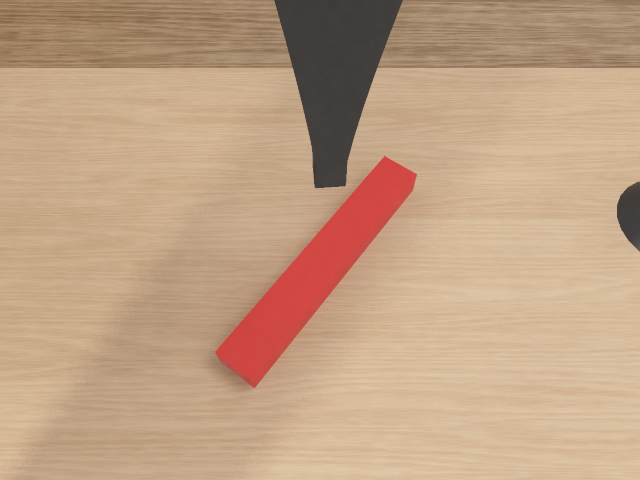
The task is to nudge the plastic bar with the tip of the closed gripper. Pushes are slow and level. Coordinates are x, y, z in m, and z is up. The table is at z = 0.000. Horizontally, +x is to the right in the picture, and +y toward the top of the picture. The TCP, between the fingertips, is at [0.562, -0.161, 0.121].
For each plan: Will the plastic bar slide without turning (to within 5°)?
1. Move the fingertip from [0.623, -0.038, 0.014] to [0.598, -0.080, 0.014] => Yes.
